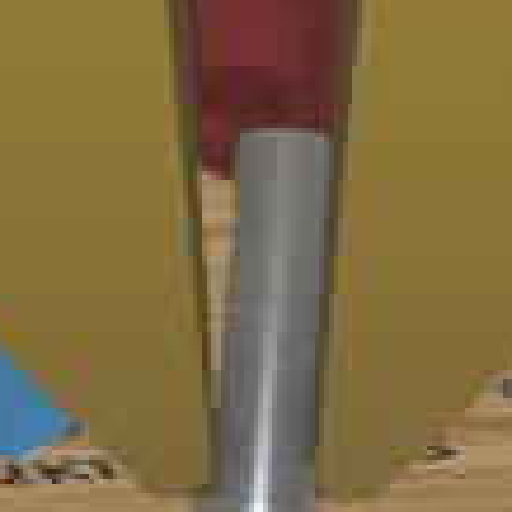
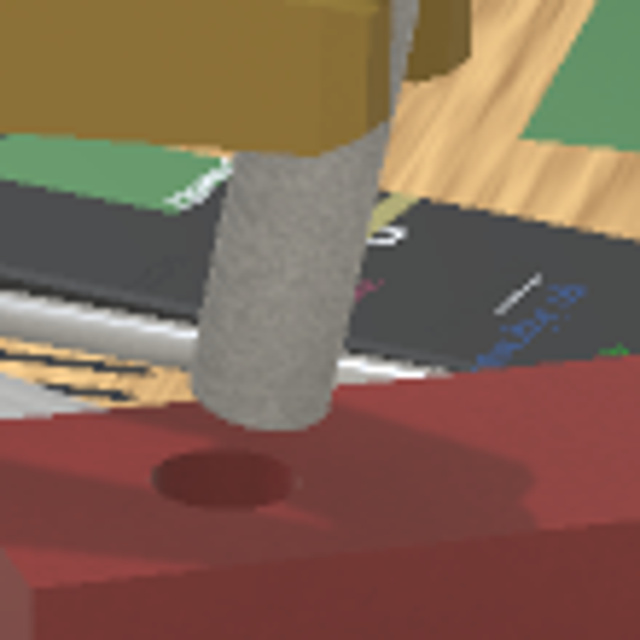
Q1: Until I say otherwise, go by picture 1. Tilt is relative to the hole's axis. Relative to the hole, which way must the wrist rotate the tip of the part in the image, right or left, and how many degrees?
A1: Left, 5 degrees
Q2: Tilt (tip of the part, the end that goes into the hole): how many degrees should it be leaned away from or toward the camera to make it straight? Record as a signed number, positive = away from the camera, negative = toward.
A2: 12°
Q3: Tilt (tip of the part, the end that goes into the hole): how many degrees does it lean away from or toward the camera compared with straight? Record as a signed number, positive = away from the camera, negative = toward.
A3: -12°
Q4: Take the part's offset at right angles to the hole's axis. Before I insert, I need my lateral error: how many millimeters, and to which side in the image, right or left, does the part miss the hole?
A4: 3.7 mm, right
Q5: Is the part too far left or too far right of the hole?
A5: right
